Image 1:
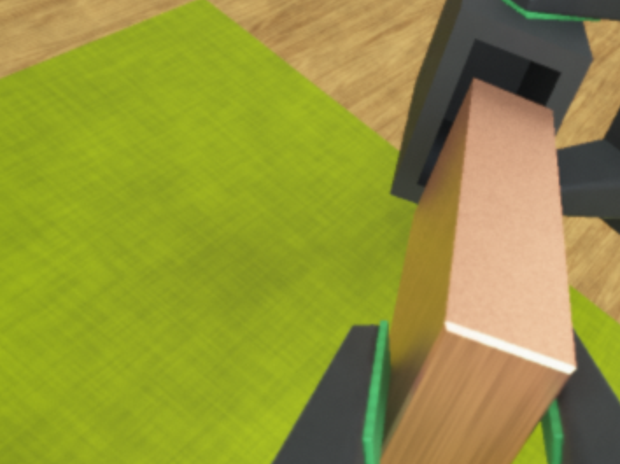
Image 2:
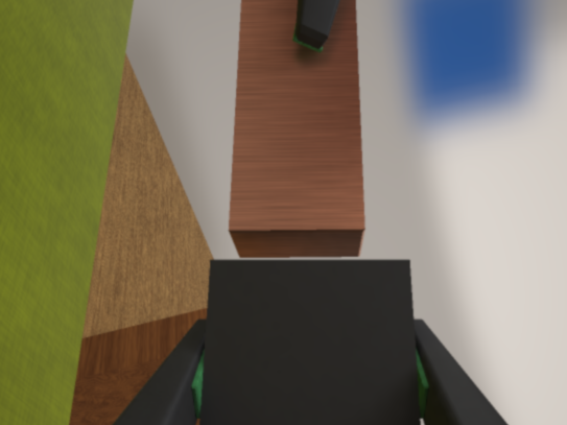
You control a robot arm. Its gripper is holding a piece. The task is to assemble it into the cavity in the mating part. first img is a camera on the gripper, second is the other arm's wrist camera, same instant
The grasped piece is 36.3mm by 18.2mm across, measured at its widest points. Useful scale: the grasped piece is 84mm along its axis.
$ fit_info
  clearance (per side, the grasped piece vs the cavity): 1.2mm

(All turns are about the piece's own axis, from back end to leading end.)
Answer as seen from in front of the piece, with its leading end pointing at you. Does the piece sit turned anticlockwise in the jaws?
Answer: yes
